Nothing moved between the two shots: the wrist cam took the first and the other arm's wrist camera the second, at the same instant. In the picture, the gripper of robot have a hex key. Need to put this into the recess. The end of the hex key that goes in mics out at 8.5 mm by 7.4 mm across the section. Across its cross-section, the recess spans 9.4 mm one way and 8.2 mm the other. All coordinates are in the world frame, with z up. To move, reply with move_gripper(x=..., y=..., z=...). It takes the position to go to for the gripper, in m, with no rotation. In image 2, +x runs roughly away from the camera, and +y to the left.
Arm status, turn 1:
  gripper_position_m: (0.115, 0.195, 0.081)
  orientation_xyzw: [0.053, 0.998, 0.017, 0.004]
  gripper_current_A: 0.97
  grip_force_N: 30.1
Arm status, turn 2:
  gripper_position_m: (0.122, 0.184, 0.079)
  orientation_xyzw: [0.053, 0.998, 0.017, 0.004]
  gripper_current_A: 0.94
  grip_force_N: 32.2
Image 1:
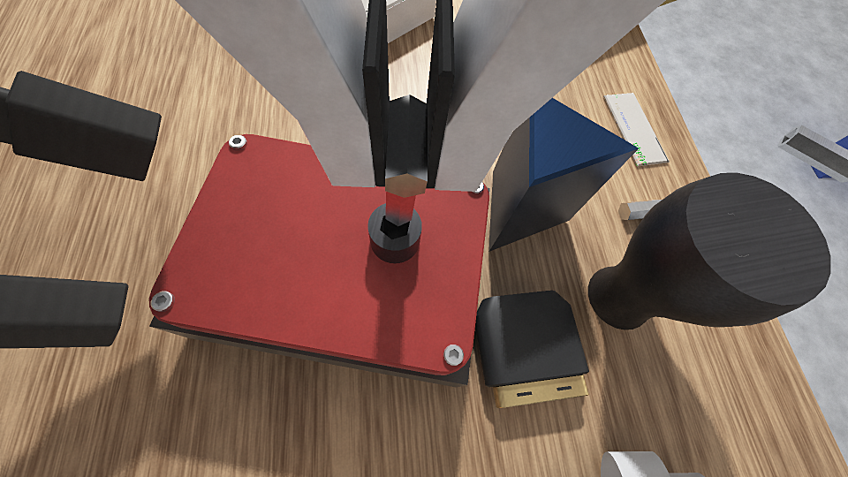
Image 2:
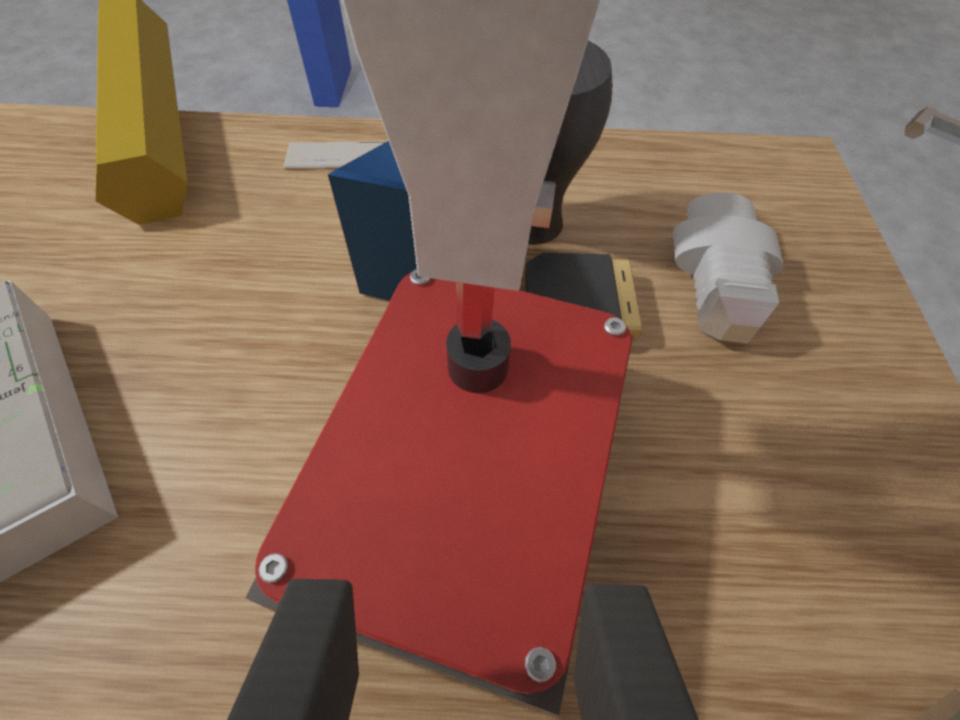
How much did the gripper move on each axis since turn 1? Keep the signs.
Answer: (0.007, -0.011, -0.002)
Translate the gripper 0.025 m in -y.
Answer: move_gripper(x=0.122, y=0.159, z=0.079)
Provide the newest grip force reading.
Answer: 32.2 N
